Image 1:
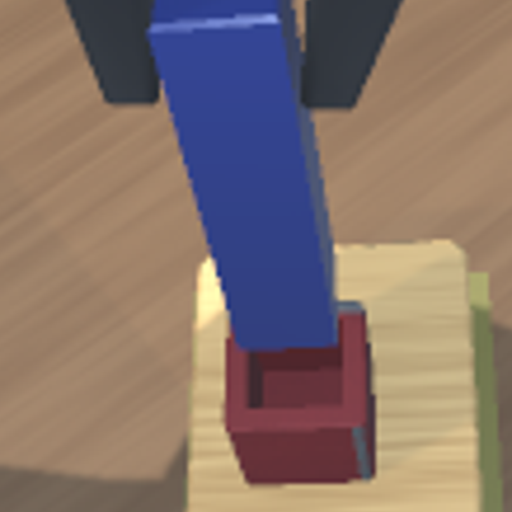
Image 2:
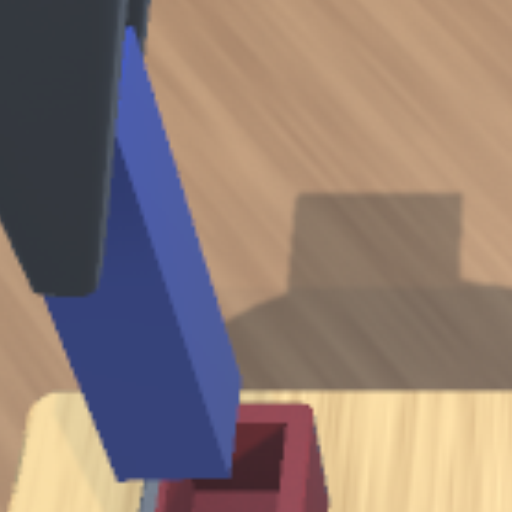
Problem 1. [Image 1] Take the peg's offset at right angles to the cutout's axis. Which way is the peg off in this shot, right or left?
It's off to the right.
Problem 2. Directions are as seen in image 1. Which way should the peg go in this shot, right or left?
It should go left.
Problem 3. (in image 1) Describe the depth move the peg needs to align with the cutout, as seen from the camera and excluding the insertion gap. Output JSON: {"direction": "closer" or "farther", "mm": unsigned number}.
{"direction": "closer", "mm": 4.0}
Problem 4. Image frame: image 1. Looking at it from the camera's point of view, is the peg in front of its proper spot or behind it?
behind
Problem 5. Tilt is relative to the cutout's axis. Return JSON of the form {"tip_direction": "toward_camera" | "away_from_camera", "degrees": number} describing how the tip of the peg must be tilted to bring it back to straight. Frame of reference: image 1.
{"tip_direction": "away_from_camera", "degrees": 3}
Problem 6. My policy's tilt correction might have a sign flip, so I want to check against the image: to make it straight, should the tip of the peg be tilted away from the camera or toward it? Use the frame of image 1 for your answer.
The tip should be tilted away from the camera.
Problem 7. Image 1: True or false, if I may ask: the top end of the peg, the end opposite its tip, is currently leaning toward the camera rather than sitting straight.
False
